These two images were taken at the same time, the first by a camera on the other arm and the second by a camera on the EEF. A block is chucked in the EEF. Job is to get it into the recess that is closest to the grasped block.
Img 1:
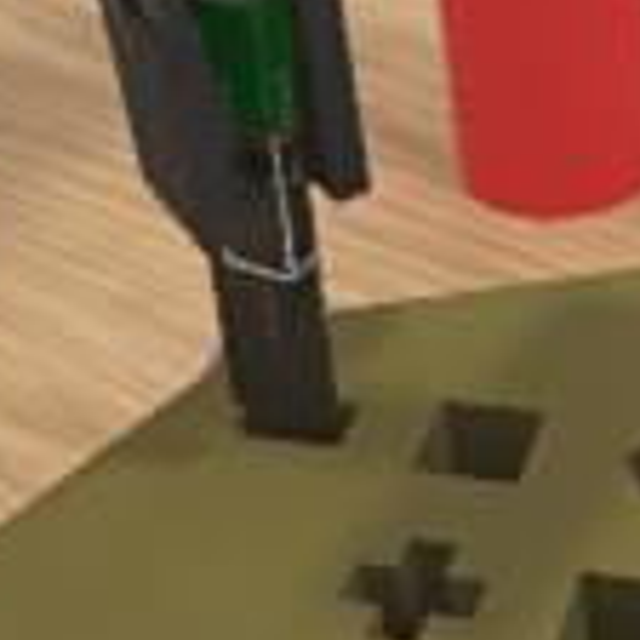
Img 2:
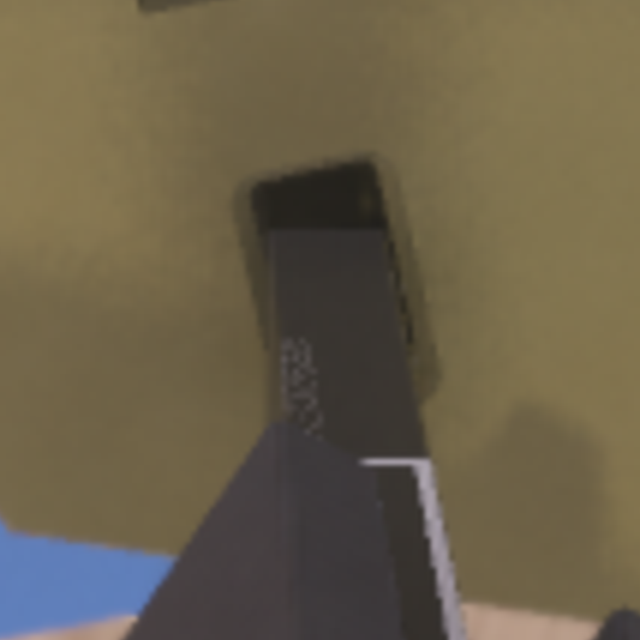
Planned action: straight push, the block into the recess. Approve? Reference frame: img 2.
No. Swing the block's rear end 2.8° farther from the camera, pivoting on its leading end. Roll it 11.9° counterclockwise, as seen from its rear end. Shift the block 1 mm right and 2 mm closer to the camera. Then slide it straight in.

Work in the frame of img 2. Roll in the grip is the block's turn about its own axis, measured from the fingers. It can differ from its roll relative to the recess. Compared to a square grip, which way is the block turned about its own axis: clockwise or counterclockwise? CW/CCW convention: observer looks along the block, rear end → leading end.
counterclockwise

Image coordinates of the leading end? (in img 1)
[284, 402]

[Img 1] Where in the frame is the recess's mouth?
[296, 418]

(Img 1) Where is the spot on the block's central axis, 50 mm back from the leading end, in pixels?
[239, 98]

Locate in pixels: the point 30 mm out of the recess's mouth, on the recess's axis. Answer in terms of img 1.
[260, 244]

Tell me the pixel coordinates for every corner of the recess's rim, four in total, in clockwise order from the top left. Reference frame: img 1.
[259, 395], [354, 406], [335, 441], [238, 429]

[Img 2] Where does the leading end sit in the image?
[325, 339]

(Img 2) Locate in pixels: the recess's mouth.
[337, 290]

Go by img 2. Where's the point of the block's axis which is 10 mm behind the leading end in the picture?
[337, 426]

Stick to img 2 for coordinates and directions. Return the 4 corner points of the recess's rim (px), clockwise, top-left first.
[247, 192], [376, 165], [425, 387], [298, 412]

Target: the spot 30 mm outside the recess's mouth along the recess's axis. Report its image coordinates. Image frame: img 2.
[389, 603]

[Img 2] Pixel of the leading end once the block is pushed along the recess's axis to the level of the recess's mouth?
[323, 325]

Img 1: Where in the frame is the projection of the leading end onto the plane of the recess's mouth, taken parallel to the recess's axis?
[286, 410]

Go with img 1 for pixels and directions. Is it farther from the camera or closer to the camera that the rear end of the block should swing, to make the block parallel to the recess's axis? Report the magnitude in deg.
farther, 1.2°
